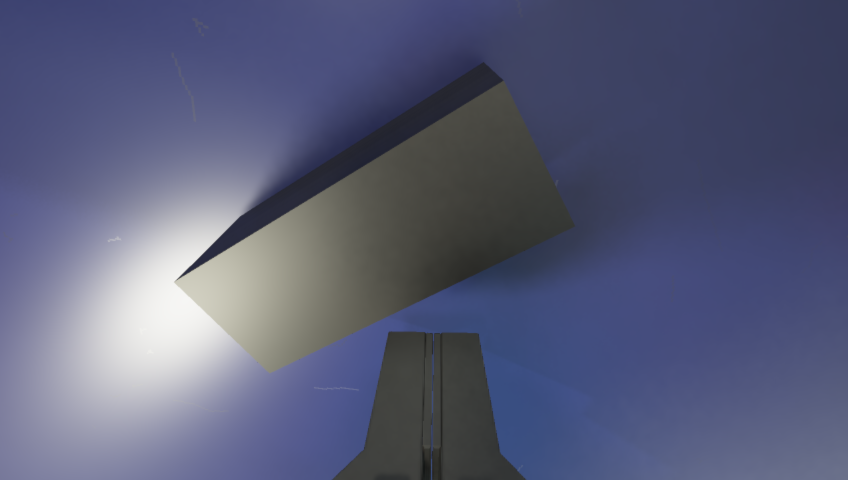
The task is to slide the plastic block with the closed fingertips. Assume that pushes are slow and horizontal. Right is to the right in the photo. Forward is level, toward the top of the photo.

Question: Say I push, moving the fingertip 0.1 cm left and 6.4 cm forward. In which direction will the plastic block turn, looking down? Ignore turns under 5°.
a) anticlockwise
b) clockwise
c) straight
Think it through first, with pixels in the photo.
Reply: The push goes from (433, 353) to (431, 82).
In the photo, it goes mostly up.
The center of mass is at (374, 220). Projected to the push's height, it's at (371, 230).
The push's line passes right of the center of mass.
Pushing up, right of the center of mass, turns it counterclockwise.
Answer: a

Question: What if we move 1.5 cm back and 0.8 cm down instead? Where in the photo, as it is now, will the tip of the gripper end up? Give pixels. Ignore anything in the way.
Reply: (432, 372)
